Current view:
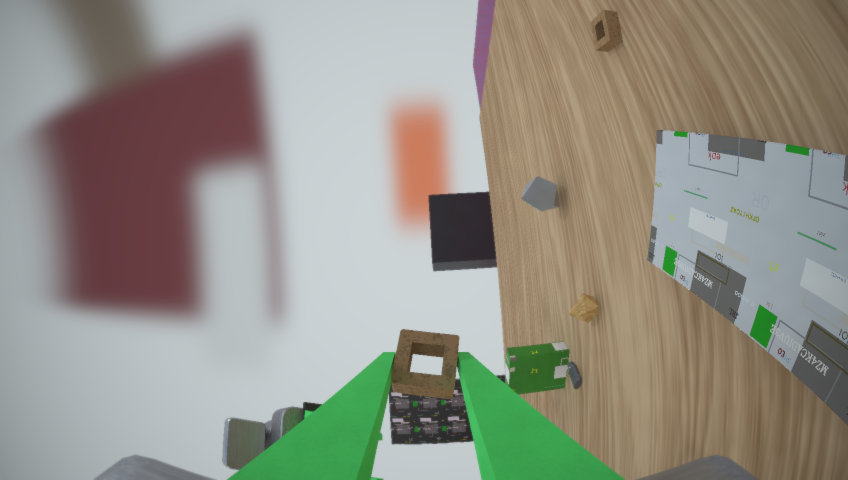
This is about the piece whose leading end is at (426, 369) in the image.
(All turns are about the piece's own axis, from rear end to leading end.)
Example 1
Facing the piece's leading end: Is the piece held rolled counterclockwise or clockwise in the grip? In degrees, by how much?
counterclockwise, 7 deg

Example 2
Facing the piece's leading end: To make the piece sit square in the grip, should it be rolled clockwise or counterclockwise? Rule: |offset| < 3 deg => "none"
clockwise

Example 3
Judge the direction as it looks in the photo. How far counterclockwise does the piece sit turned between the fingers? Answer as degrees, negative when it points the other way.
-7
